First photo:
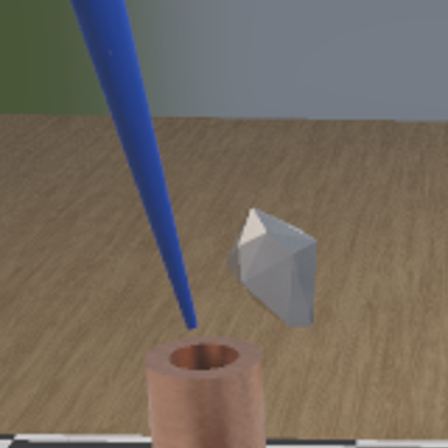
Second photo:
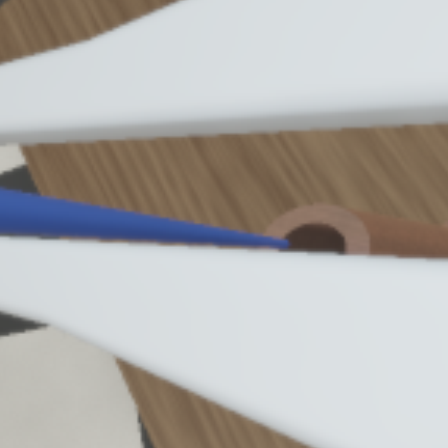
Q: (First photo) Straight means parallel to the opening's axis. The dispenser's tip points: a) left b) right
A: b
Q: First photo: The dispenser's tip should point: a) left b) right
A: a
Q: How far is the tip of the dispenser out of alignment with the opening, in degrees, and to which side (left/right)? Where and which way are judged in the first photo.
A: 12 degrees, right
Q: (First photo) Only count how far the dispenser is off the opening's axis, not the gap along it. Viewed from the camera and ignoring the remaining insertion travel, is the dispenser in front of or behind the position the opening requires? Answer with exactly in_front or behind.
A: behind
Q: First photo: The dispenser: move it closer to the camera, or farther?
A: Closer
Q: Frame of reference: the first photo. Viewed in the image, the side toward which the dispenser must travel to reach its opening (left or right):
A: Right
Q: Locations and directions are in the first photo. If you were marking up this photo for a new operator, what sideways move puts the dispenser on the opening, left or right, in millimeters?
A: Right, 1.0 mm
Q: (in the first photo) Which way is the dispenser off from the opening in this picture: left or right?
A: left
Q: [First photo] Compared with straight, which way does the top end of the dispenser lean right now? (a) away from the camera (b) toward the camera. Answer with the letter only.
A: a
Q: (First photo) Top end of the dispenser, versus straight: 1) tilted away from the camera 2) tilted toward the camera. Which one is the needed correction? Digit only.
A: 2
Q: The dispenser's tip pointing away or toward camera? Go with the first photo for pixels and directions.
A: toward
